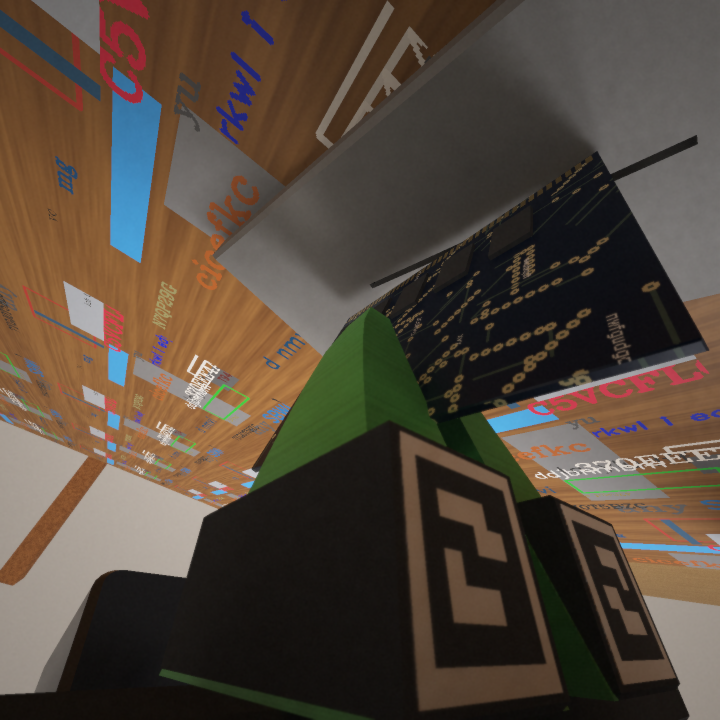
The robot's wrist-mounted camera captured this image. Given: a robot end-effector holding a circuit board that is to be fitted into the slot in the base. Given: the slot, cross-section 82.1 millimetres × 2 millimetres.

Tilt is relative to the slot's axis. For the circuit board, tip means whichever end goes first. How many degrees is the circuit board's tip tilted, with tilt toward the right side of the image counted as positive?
4°
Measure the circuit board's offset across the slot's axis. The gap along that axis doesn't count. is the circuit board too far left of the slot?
yes
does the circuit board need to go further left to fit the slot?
no
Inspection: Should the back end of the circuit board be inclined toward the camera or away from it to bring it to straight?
The back end should be inclined 10° away from the camera.
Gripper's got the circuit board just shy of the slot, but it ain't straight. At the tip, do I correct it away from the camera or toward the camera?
Toward
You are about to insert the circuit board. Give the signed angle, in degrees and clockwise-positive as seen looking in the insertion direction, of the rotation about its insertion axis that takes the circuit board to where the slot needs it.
+9°
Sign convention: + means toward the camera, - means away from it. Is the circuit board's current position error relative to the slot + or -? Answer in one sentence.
The error is -.
